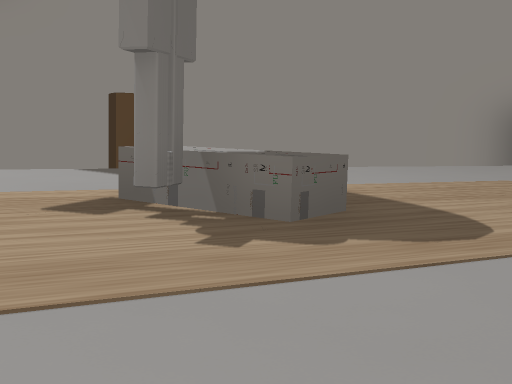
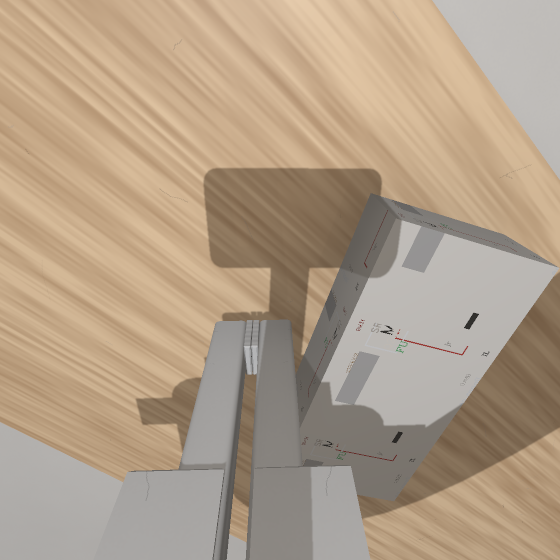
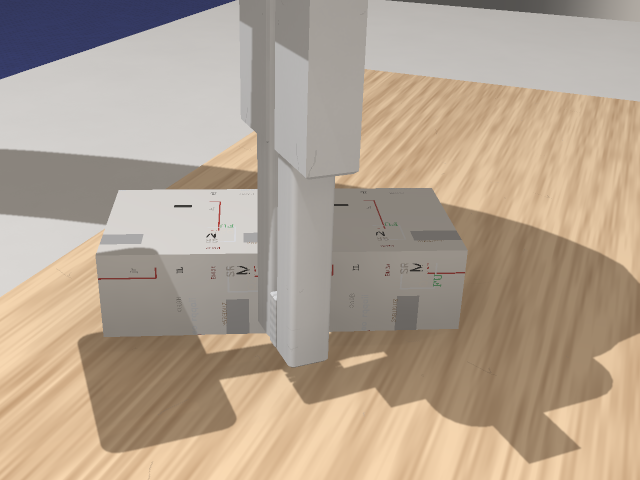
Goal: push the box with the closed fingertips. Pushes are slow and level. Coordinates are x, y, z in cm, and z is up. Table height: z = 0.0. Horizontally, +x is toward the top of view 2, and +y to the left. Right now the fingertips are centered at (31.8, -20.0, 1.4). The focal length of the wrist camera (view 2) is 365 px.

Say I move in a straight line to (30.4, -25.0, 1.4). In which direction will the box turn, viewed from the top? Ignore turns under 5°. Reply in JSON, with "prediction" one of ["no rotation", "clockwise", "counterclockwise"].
{"prediction": "no rotation"}

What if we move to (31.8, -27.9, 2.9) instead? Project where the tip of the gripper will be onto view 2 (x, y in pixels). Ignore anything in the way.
(468, 353)

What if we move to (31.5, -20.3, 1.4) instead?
(262, 338)

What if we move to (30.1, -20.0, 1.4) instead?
(257, 366)

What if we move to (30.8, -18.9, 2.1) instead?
(226, 364)
